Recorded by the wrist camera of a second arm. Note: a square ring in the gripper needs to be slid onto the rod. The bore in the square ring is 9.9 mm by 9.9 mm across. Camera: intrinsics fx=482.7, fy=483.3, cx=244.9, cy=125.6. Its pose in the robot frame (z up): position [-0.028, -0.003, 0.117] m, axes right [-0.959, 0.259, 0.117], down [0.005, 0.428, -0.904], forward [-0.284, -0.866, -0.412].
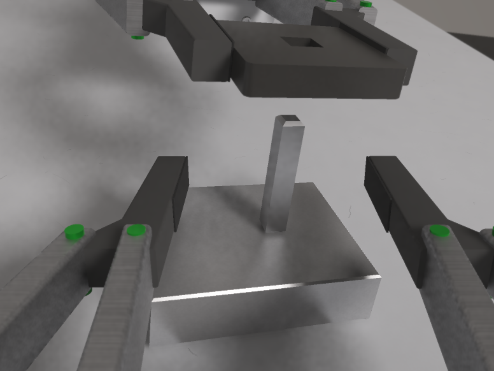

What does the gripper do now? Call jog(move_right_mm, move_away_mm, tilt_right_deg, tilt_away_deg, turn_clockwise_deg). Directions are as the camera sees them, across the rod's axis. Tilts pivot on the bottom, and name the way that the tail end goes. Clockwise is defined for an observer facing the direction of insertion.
jog(0.6, 0.3, 0, 0, 0)

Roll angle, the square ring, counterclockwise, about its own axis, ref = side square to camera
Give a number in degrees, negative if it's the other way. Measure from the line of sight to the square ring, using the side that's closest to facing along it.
23

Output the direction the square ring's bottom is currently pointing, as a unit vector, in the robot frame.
[0.00, 0.00, -1.00]

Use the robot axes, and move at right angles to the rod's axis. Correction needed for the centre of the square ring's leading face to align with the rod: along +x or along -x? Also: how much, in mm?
1 mm -x

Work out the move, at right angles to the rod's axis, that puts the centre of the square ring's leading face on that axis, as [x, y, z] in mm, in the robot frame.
[-0.7, 0.0, 0.0]

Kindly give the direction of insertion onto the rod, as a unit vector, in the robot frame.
[0.00, 0.00, -1.00]
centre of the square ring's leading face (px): [296, 70]
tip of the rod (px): [290, 117]
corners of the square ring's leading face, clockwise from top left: [208, 46], [333, 51], [402, 99], [243, 97]
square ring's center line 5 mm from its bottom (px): [299, 54]
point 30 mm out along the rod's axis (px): [307, 20]
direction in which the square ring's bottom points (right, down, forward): [-0.12, 0.91, 0.41]
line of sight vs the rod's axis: 67°
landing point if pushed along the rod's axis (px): [288, 117]
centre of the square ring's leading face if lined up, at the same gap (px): [298, 70]
